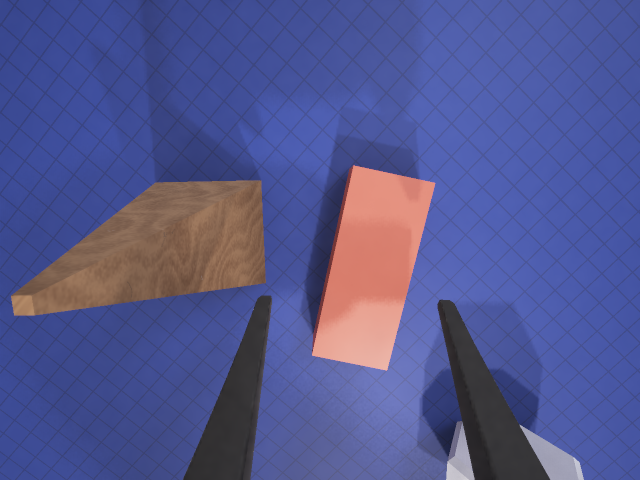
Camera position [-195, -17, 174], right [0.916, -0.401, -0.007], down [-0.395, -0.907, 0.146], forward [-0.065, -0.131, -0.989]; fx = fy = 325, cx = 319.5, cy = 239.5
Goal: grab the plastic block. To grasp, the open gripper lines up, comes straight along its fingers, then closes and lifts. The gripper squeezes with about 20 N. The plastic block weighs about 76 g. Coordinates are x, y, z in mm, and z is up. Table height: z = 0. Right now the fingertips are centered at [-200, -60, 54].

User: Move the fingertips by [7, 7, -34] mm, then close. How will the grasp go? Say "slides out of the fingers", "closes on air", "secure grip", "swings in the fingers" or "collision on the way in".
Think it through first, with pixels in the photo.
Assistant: Open fingertips: [289, 256] and [422, 260]
Their height above the table: 20 mm
Way in: clear.
The fingers overlap it by 6 mm from their tips.
Width at the pads: 38 mm
Once gripped, the pads press on it about 10° from head-on.
Weight: about 76 g
Center of mass: [367, 267]
The pads can hold that.
Answer: secure grip

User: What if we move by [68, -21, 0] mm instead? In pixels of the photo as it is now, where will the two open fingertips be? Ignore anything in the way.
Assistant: [458, 278] and [627, 283]

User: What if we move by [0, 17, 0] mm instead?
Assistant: [252, 257] and [421, 261]

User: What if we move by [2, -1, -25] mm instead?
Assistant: [285, 281] and [424, 285]

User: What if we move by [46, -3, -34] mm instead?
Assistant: [371, 245] and [505, 248]

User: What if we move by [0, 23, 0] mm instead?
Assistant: [245, 243] and [416, 247]

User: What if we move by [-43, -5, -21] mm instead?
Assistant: [199, 329] and [338, 332]

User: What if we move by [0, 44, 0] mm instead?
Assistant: [221, 192] and [395, 196]

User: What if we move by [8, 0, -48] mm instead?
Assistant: [299, 263] and [420, 266]
